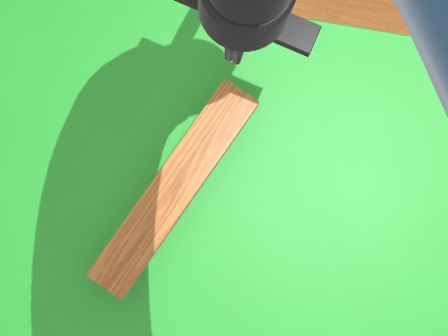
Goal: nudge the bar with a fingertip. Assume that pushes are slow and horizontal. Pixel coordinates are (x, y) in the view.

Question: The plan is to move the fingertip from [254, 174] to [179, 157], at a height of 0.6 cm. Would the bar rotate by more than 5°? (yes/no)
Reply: yes
